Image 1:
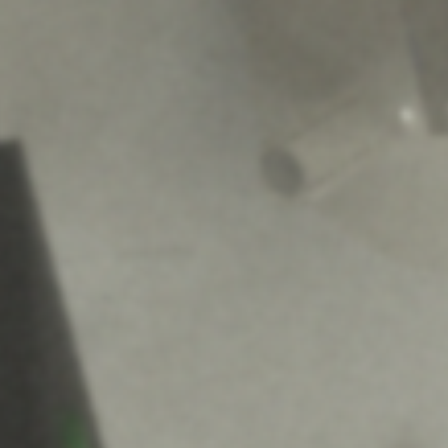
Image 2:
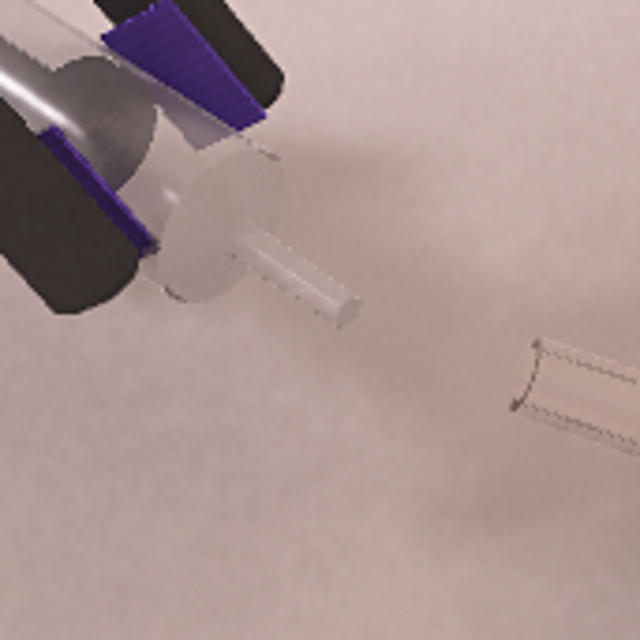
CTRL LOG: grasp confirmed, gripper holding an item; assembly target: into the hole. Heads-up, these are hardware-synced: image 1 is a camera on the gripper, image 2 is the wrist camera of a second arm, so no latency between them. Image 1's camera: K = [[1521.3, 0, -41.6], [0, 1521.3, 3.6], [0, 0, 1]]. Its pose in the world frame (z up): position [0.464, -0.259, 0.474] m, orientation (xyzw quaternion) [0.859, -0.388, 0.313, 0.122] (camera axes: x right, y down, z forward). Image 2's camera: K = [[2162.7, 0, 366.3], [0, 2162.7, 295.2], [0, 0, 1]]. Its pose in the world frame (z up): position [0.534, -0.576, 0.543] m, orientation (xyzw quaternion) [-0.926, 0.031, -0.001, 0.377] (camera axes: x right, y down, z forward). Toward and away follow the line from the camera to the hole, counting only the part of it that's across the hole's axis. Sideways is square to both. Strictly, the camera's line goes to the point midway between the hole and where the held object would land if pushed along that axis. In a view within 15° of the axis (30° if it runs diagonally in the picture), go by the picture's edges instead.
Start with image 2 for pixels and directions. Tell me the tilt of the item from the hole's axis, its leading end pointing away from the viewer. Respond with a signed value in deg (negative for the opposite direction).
-12

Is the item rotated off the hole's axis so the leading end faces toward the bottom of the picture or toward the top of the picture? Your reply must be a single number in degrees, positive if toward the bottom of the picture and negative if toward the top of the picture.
13

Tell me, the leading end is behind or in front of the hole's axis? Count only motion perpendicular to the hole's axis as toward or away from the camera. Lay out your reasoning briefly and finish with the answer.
Image 2: leading end at [348, 312], hole at [525, 374]
Image 1: leading end at [191, 263], hole at [282, 173]
Let g be the gap along the axis, d the offset away from image 2's camera, and s the offset downward in image 2
s ≈ -0.2 mm
In image 2 it looks 23.9 mm out along the axis: 0.97 g - 0.25 d = 23.9
In image 1 it looks 3.4 mm across the axis (down is positive): -0.92 d + 0.38 s = 3.4
Solving: g = 23.7 mm, d = -3.8 mm
Answer: In front
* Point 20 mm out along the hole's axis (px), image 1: [188, 232]
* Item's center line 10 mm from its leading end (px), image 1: [134, 272]
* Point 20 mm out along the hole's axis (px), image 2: [382, 325]
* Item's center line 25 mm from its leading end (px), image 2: [215, 221]
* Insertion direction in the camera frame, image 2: [0.89, 0.31, -0.33]
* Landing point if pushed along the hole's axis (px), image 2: [518, 370]
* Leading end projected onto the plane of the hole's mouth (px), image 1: [303, 190]
